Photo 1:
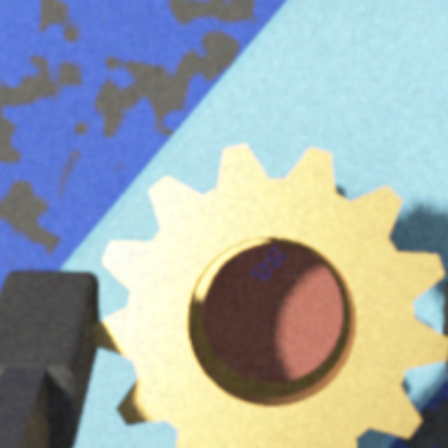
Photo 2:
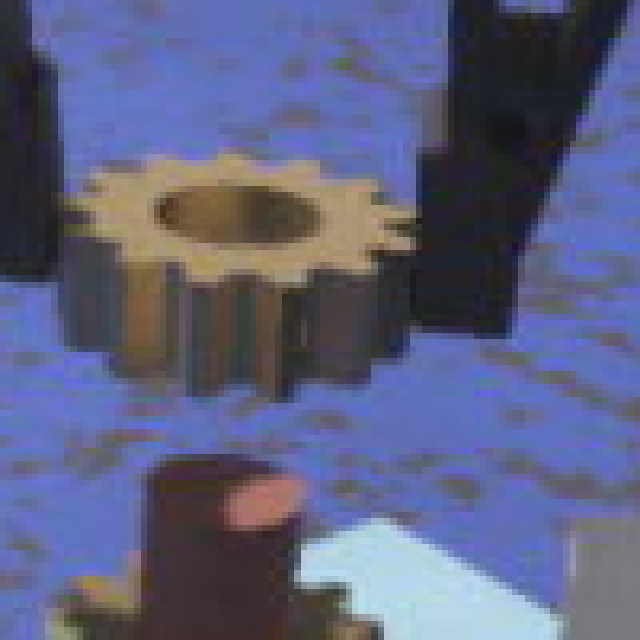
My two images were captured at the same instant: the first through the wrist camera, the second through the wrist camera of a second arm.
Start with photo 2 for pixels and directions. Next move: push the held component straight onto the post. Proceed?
Yes. It's lined up and straight, so guide it straight on.
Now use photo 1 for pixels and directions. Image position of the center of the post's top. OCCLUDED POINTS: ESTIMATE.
[272, 312]
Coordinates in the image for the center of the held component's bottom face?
[271, 318]
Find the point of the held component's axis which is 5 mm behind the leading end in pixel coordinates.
[271, 319]
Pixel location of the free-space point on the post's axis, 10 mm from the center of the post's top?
[271, 315]
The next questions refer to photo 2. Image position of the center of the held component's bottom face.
[232, 325]
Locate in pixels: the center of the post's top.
[223, 489]
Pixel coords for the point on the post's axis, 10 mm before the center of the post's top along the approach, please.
[229, 380]
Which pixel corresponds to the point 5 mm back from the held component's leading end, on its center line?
[235, 268]
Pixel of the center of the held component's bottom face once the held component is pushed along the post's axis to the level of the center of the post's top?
[223, 490]
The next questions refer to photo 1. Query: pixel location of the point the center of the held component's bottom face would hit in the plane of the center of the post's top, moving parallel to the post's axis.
[271, 313]
